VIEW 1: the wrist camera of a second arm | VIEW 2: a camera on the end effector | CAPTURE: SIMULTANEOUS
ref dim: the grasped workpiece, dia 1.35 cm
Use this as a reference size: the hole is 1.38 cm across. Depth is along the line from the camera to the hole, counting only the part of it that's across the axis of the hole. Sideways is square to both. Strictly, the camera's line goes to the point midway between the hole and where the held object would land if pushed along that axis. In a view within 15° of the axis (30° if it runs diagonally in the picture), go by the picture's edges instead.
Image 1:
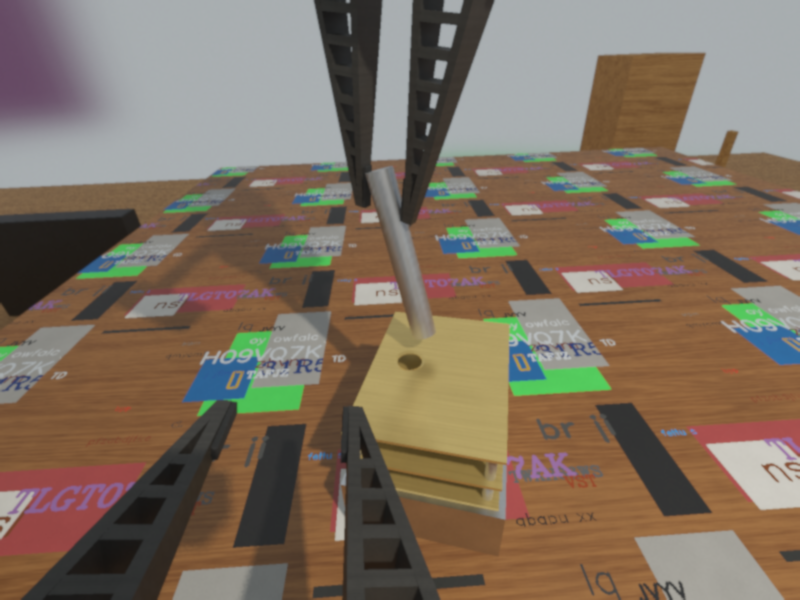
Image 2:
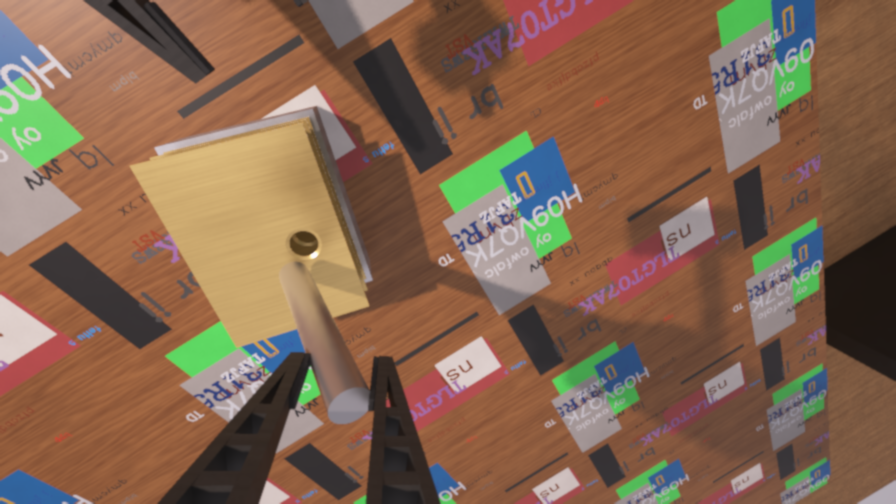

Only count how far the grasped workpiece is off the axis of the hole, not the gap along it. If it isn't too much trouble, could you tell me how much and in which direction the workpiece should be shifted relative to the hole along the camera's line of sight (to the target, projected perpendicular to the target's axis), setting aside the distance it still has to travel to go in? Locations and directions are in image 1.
6.9 mm toward the camera
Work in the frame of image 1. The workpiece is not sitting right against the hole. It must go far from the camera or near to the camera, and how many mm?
Near to the camera, by 6.9 mm.
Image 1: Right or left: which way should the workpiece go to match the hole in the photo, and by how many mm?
Left, 8.1 mm
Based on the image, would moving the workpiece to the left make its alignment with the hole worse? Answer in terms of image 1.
No
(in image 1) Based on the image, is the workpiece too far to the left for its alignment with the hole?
No
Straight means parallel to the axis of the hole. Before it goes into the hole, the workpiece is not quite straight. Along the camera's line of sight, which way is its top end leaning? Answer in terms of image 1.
Away from the camera
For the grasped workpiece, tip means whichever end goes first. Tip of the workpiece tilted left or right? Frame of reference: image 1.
Right
